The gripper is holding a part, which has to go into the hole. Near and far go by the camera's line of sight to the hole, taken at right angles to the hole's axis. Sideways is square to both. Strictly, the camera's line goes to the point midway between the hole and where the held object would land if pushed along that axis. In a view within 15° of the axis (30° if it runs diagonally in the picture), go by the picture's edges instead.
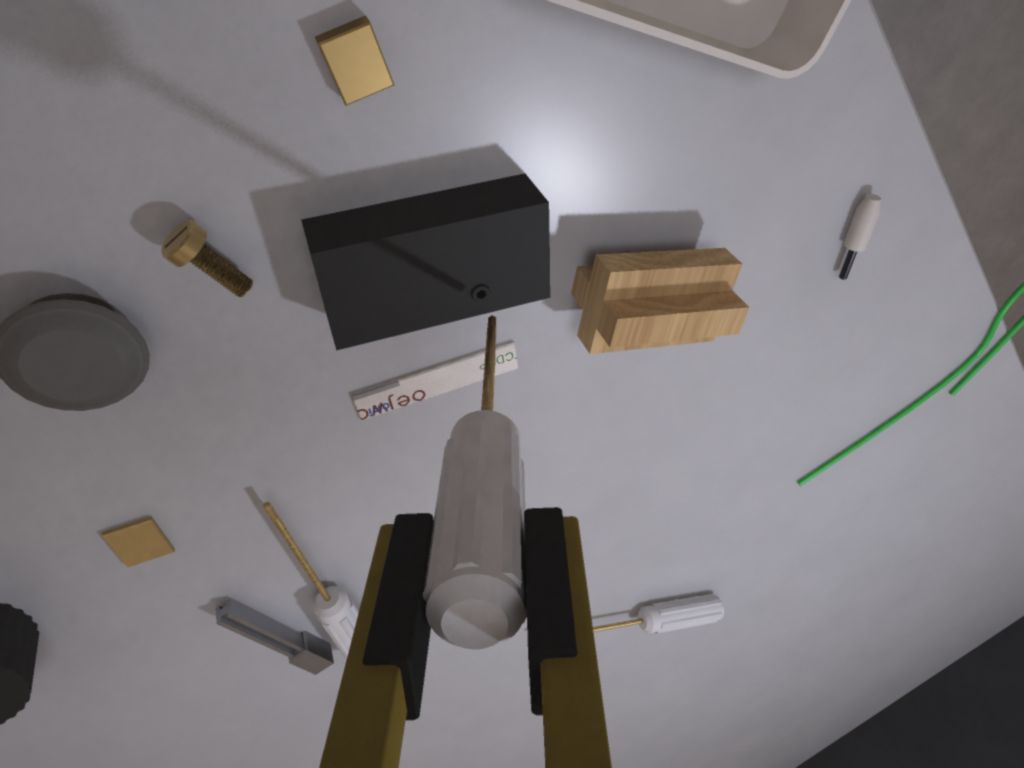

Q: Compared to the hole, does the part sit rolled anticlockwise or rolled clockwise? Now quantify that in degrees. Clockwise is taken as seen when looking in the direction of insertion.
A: Hard to tell from this view: somewhere between 27.0° clockwise and 6.0° anticlockwise. I'd look again from closer, or from another side.
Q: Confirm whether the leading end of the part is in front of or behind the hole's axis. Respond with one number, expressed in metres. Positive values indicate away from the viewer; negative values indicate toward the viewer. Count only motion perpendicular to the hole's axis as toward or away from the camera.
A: 0.003
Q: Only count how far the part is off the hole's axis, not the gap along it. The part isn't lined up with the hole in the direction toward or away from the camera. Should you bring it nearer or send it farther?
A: Nearer
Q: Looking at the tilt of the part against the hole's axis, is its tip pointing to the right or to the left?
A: Right
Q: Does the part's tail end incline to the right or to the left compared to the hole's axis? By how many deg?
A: Left, 11.3°
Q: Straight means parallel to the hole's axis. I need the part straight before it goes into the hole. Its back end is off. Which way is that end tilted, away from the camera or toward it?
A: Toward the camera.
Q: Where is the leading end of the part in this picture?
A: (492, 319)
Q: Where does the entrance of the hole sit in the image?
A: (481, 294)
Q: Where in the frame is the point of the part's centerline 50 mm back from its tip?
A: (488, 380)
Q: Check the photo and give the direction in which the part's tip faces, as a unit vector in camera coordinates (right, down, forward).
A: [0.00, -0.44, 0.90]
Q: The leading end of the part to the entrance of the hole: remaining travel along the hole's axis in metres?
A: 0.012 m
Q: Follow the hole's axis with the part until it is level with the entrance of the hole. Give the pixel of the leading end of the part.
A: (482, 301)
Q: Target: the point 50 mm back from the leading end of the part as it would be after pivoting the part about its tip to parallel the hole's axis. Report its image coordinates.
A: (543, 410)
